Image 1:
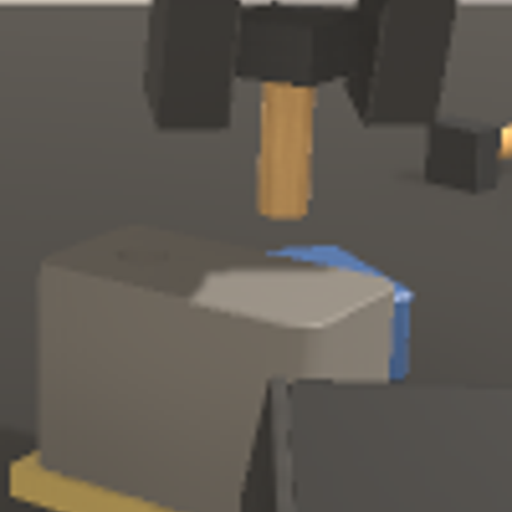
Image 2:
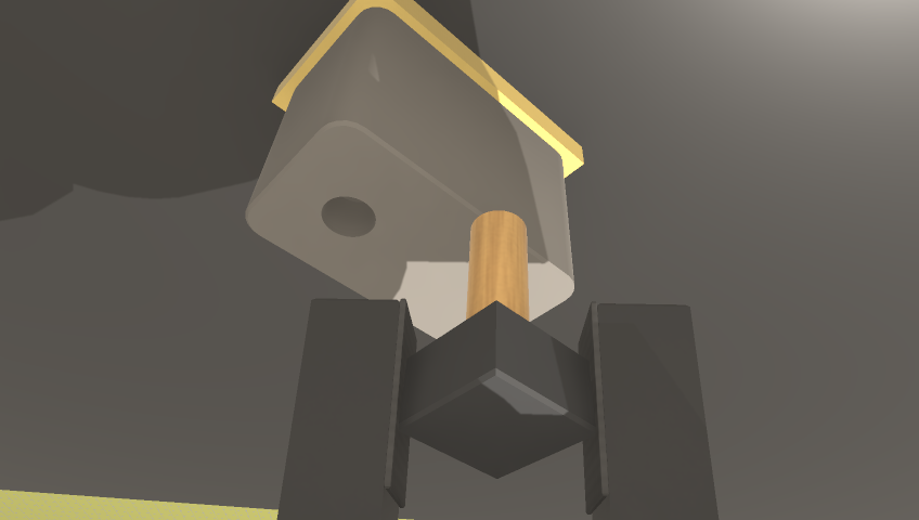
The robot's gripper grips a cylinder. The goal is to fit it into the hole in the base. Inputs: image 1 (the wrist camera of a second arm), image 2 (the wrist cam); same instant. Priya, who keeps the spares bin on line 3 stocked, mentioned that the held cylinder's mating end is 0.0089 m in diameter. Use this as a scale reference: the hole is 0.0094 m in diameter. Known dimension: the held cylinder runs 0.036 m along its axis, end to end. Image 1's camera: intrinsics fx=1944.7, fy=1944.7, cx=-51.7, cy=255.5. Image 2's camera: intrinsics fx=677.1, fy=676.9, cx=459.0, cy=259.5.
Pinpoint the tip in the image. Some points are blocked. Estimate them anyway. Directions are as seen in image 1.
[282, 211]

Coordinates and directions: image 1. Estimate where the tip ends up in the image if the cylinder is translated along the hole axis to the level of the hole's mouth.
[280, 246]

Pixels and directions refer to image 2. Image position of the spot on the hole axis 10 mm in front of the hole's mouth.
[338, 258]

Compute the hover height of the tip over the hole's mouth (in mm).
6.7 mm

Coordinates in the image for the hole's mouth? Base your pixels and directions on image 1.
[142, 256]

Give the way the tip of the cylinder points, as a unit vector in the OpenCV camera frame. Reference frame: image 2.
[0.05, -0.72, 0.70]

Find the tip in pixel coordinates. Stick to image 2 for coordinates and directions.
[498, 231]

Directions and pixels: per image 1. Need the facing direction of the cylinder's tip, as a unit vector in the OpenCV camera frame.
[0.00, 0.95, 0.30]

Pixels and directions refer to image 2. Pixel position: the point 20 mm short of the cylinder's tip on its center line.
[497, 330]

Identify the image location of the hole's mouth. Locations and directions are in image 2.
[348, 217]

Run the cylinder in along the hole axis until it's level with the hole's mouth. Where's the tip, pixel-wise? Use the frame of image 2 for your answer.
[498, 203]

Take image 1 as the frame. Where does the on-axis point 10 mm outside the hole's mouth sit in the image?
[144, 201]

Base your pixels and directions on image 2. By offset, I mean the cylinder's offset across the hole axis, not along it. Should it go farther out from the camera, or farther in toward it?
Farther out from the camera, 7.6 mm.

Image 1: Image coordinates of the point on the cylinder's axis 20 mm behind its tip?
[288, 102]

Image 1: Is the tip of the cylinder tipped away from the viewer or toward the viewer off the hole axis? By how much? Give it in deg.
0°
